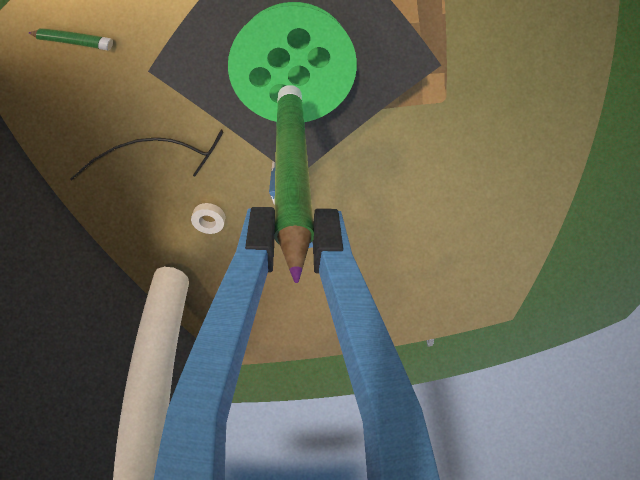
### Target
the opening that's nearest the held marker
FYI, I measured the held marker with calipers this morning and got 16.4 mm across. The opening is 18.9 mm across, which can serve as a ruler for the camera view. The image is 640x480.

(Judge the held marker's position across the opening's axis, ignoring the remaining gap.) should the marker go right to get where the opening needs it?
yes
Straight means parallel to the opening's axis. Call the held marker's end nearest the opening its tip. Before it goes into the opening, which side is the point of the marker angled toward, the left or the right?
It's angled toward the left.
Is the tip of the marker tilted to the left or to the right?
The tip is tilted to the left.
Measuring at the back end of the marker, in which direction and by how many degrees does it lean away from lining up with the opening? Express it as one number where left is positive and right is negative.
-2°
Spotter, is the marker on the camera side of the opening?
Yes
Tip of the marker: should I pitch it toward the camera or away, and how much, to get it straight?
Away, 5°
